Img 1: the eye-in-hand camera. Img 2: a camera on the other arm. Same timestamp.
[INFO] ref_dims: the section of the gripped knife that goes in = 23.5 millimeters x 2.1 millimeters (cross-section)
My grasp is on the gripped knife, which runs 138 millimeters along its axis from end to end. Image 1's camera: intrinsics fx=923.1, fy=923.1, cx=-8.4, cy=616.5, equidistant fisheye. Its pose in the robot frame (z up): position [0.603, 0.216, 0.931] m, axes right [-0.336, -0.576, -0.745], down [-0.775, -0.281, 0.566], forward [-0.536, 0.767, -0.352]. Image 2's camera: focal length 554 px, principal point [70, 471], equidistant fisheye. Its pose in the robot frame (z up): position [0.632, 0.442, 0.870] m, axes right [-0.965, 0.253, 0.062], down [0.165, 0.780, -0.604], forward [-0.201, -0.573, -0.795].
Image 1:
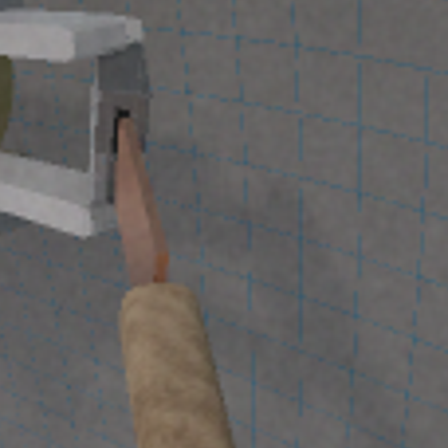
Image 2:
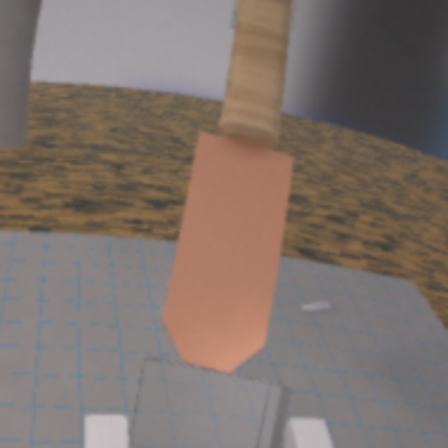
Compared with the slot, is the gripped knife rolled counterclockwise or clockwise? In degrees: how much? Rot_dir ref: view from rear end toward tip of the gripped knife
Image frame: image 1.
Counterclockwise, 3°
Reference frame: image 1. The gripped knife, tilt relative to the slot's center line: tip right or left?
Left
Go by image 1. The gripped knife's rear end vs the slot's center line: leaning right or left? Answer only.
Right
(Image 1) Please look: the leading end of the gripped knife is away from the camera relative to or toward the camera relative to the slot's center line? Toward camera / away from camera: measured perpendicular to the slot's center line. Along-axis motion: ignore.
Toward
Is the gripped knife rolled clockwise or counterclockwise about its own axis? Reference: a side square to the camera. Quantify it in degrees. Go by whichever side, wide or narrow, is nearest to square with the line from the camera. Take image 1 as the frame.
Clockwise, 14°
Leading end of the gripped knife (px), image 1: [119, 149]
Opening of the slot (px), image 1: [118, 159]
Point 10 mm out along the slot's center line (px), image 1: [118, 179]
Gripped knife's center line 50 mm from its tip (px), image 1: [151, 284]
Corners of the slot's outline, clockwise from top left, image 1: [115, 108], [130, 109], [120, 207], [106, 206]
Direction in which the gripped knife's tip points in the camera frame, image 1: [-0.01, -0.84, 0.54]
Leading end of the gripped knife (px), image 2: [205, 367]
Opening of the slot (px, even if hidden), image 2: [217, 371]
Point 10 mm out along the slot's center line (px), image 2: [224, 327]
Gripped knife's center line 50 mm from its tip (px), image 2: [242, 170]
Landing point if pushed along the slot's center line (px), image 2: [205, 369]
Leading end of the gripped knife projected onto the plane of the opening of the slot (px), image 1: [119, 148]
